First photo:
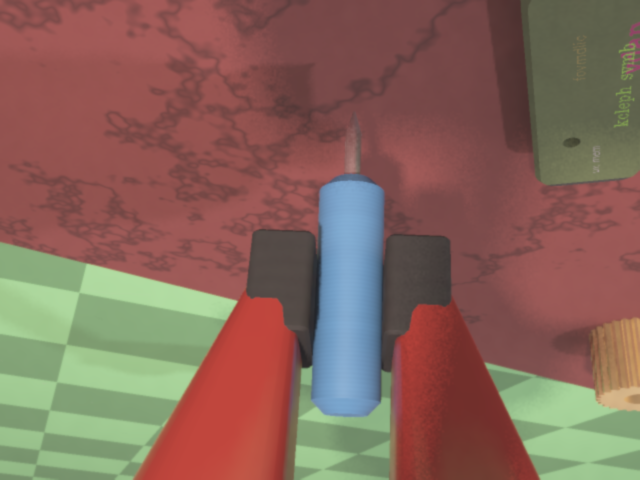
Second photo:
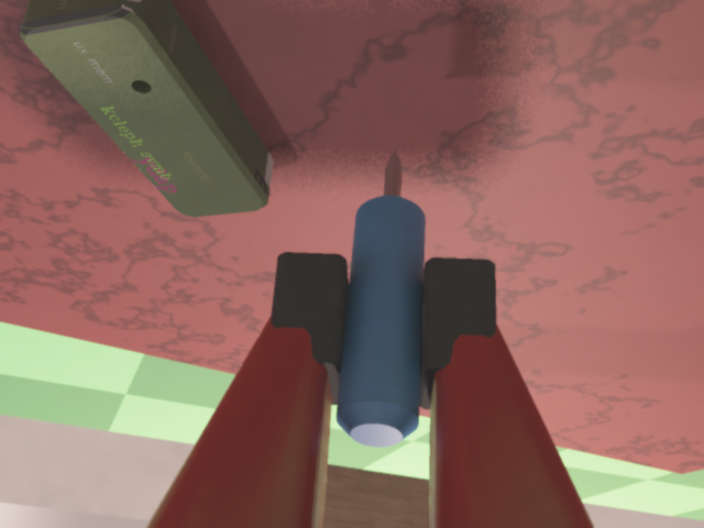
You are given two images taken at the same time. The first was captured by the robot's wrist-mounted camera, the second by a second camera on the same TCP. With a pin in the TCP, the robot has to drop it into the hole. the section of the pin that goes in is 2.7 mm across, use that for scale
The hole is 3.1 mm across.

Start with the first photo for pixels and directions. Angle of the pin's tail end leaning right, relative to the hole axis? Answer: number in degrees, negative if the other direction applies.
-1
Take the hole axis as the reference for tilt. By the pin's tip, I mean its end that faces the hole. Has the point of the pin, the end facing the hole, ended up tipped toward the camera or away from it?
Toward the camera
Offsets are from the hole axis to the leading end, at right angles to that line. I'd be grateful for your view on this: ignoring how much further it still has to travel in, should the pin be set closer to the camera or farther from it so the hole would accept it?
farther
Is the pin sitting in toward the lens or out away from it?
in
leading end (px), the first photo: (354, 111)
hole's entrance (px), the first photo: (571, 142)
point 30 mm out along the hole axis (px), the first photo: (588, 295)
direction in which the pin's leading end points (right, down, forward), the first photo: [0.04, -0.95, 0.30]
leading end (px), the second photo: (394, 150)
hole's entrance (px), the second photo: (141, 86)
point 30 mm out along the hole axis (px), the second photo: (103, 259)
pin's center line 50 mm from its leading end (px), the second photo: (376, 434)
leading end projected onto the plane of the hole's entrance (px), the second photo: (395, 136)
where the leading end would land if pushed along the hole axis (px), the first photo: (354, 98)
